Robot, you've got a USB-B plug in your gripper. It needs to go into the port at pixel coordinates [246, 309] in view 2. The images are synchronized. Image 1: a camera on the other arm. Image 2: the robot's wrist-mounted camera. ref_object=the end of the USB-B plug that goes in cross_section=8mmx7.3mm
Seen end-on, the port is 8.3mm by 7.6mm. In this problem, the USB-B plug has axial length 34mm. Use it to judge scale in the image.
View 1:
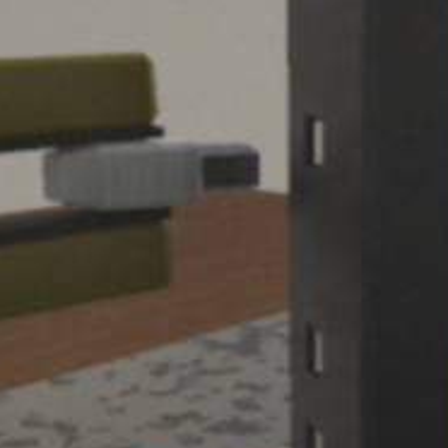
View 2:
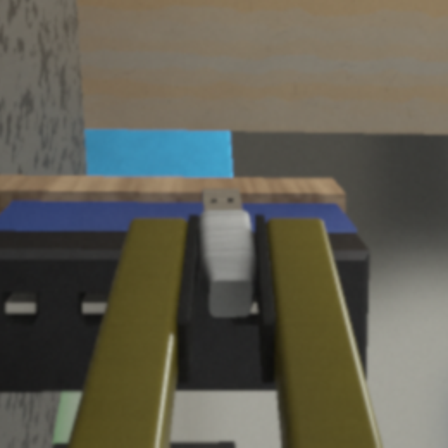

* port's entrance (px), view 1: [313, 142]
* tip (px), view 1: [249, 167]
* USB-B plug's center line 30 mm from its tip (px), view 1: [80, 176]
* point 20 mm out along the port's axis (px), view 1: [183, 146]
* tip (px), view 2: [220, 203]
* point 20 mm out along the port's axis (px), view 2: [254, 350]
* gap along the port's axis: 1.9 mm
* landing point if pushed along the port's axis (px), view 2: [220, 200]
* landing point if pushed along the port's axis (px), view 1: [260, 167]

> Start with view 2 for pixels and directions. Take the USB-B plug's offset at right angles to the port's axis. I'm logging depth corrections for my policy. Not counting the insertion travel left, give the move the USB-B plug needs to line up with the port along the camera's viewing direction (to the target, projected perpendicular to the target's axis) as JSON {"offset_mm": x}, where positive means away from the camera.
{"offset_mm": 25.4}

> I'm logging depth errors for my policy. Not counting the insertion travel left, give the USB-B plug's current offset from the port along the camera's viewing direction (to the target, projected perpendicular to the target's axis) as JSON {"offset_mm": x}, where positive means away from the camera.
{"offset_mm": -25.4}

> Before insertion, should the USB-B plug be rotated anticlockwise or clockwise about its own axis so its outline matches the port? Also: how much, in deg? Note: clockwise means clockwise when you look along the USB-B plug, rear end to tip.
clockwise, 1.5 degrees

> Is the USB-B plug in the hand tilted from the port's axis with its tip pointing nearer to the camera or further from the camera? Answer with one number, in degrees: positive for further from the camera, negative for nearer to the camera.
-13.5

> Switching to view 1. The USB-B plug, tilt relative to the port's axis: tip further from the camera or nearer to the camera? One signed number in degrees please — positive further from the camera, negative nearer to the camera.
13.6

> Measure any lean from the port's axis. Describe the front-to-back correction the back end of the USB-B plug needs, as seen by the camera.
Leaning away from the camera
